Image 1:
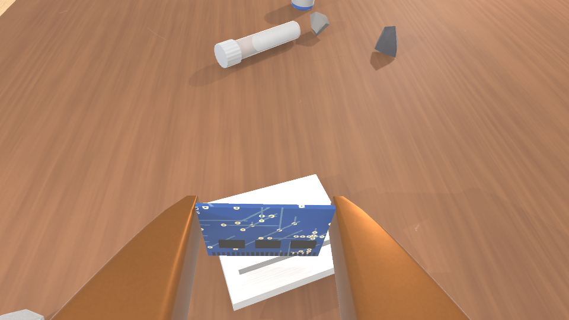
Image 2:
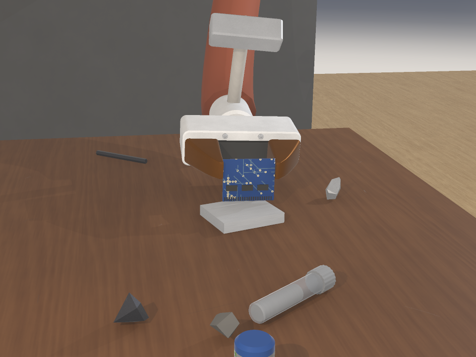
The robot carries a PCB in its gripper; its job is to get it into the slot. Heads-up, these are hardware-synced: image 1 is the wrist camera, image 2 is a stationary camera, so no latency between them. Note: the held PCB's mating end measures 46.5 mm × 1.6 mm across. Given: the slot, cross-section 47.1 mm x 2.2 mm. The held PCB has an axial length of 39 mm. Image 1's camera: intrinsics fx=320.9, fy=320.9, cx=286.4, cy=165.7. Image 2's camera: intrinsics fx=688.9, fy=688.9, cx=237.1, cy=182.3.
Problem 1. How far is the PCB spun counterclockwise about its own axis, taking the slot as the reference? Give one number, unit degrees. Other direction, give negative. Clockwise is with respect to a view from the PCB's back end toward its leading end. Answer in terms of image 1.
-19.7
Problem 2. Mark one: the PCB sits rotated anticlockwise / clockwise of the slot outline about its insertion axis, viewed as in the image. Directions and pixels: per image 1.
clockwise
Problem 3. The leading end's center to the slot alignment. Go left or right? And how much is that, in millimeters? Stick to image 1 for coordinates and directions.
11.6 mm right
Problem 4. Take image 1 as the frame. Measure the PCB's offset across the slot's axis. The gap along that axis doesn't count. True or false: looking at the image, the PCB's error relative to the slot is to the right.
False
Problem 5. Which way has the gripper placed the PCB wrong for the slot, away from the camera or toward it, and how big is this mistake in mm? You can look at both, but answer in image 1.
Toward the camera, 3.1 mm.
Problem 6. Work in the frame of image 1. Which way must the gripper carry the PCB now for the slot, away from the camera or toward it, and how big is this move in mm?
Away from the camera, 3.1 mm.
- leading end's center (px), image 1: (263, 254)
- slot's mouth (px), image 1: (291, 254)
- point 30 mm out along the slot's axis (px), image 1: (299, 220)
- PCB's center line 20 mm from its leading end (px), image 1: (265, 232)
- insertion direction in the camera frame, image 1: [-0.09, 0.63, 0.77]
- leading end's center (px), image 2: (248, 200)
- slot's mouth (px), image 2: (235, 204)
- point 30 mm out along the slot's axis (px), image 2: (235, 172)
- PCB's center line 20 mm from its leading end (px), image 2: (248, 179)
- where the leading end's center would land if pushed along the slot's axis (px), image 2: (248, 203)
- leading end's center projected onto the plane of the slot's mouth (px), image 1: (263, 256)
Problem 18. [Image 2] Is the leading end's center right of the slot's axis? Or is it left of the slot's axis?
right
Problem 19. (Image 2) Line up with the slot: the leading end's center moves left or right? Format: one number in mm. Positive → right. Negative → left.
-11.7
